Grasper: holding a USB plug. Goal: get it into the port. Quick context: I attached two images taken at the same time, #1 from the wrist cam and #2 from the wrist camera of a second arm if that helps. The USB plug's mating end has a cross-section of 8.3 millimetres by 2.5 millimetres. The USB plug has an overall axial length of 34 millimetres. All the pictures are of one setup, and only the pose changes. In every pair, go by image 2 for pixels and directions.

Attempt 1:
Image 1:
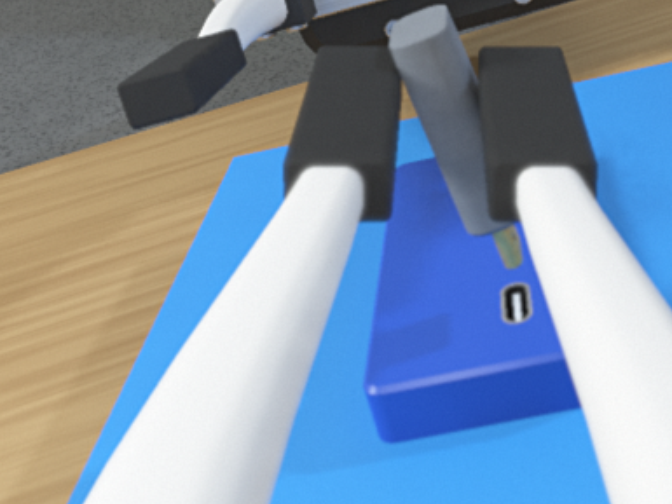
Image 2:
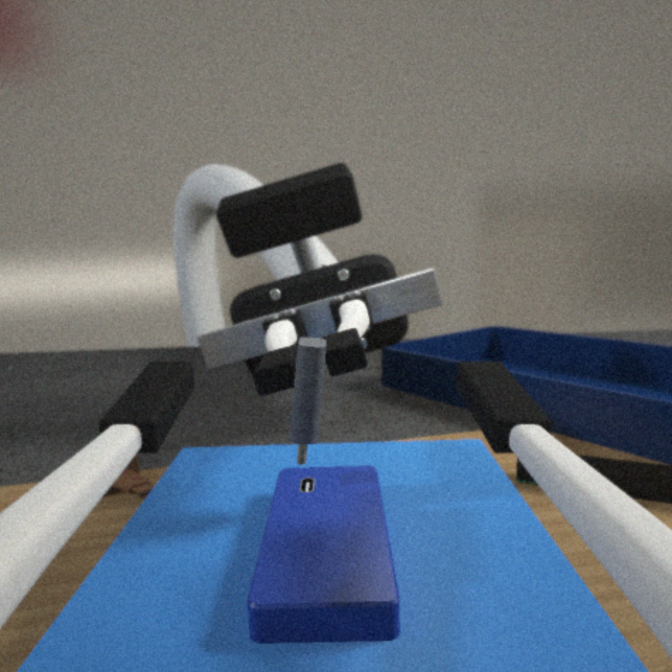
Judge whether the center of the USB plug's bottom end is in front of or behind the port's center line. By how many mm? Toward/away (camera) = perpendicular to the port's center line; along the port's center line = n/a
behind, 0.5 mm
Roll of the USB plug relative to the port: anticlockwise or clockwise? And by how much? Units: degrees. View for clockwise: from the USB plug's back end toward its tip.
anticlockwise, 1°
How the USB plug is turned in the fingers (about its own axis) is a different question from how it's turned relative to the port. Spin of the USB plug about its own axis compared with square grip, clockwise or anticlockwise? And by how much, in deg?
0°
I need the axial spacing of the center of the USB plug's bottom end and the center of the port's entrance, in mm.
7.6 mm

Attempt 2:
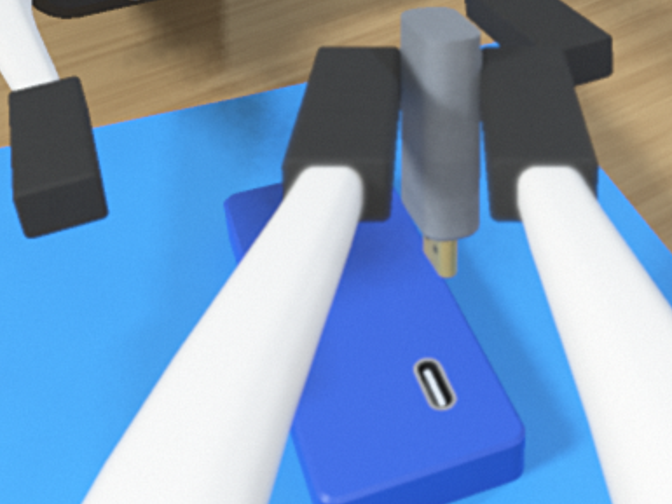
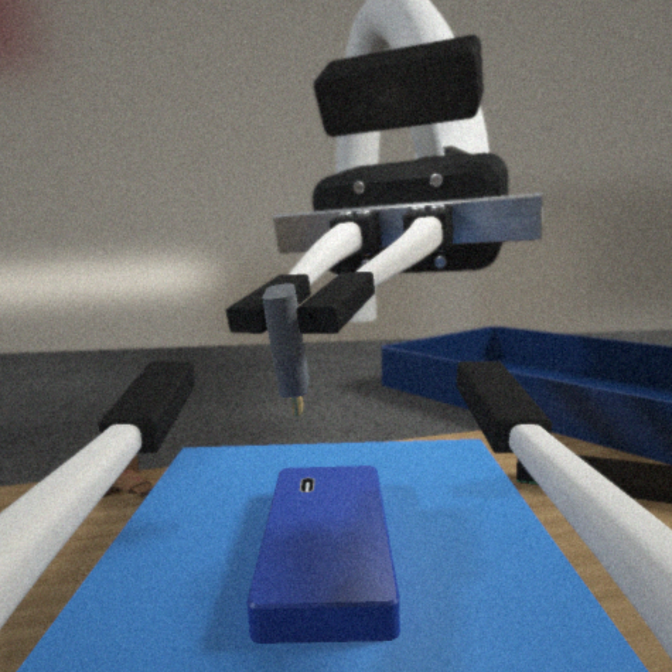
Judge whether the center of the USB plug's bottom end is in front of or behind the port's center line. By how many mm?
in front, 0.3 mm
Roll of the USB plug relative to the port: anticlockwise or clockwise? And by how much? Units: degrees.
clockwise, 1°
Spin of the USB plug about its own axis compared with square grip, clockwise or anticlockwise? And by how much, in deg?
anticlockwise, 19°
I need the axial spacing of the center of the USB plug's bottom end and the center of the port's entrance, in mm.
22.4 mm
